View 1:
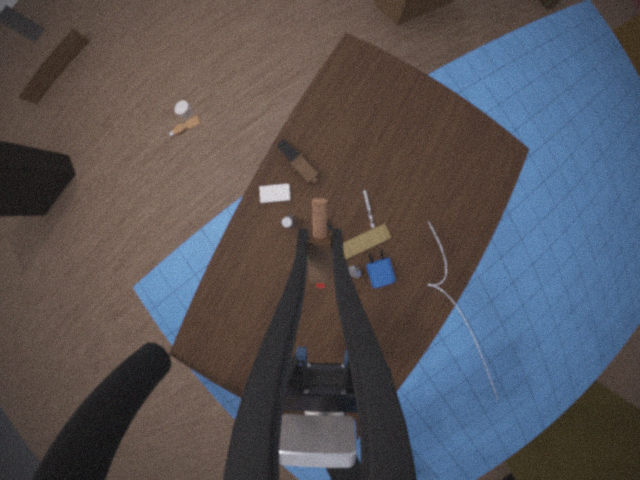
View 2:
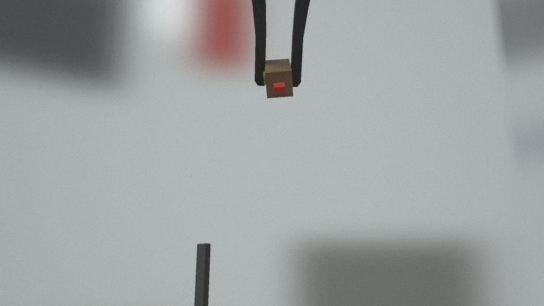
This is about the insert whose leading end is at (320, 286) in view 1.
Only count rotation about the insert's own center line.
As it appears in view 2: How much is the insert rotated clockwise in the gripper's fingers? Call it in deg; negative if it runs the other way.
-6
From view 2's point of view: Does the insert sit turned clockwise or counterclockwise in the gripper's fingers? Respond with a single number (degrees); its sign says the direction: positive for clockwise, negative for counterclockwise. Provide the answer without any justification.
-6
